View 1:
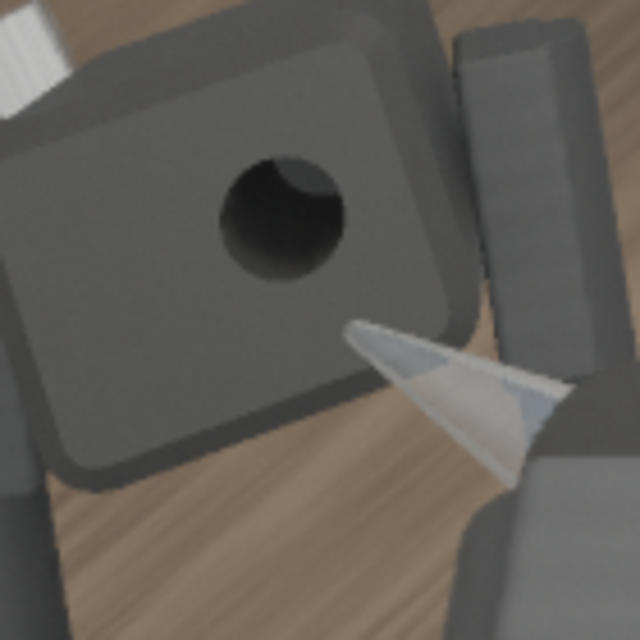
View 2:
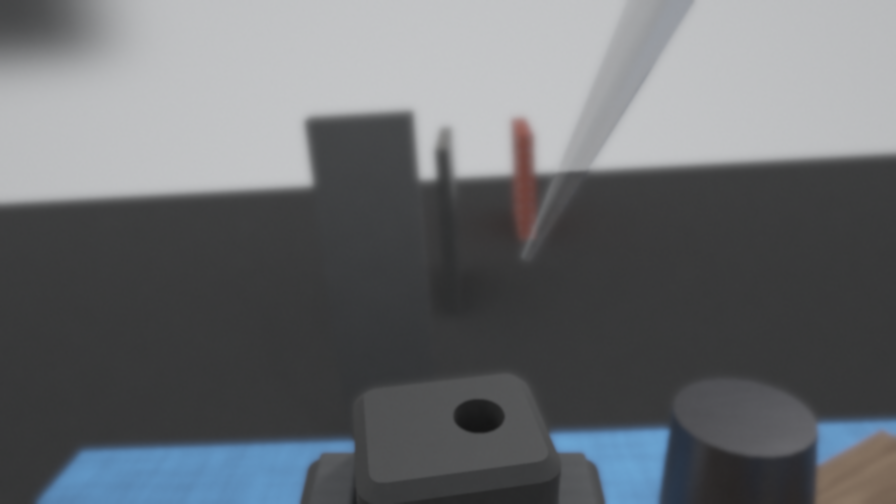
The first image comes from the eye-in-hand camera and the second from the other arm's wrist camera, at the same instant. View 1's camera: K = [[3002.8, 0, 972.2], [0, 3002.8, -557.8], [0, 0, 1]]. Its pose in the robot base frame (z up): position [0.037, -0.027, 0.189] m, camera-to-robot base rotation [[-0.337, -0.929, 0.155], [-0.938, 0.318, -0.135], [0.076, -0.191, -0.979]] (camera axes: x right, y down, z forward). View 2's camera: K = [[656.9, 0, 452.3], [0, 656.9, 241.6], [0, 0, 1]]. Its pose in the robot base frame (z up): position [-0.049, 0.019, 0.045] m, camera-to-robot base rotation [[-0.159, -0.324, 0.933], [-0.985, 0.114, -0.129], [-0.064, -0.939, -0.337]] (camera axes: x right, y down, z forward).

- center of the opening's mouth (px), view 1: (282, 218)
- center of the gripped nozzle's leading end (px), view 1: (355, 332)
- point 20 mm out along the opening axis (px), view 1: (253, 273)
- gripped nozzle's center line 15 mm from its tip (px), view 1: (452, 387)
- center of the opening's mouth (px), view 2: (478, 415)
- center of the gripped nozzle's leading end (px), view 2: (525, 258)
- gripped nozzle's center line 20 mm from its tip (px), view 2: (597, 120)
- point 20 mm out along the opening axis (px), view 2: (479, 302)
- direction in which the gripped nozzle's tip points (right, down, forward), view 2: [-0.36, 0.80, 0.48]
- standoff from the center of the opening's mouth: 28 mm
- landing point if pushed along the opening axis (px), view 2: (519, 428)
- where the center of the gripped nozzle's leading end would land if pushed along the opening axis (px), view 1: (382, 247)

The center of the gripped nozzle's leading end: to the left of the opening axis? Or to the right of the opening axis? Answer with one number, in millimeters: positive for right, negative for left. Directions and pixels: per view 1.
6

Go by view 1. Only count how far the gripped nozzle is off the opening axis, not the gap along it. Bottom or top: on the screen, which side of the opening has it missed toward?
bottom

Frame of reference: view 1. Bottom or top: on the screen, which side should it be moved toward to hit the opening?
top

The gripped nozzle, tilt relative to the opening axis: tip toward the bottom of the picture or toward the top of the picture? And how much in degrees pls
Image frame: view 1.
1.0° up

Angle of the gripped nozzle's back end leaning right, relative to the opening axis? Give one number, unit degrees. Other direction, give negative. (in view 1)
22.2

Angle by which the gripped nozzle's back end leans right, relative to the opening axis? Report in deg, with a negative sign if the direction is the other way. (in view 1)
22.2

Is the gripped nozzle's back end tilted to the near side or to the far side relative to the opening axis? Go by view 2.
near side

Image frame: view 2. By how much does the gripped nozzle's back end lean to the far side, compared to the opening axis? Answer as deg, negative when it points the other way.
-3.3

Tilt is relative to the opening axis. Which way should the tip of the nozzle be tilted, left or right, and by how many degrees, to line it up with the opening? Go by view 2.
Right, 22.0 degrees

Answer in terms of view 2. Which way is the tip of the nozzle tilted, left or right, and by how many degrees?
Left, 22.0 degrees
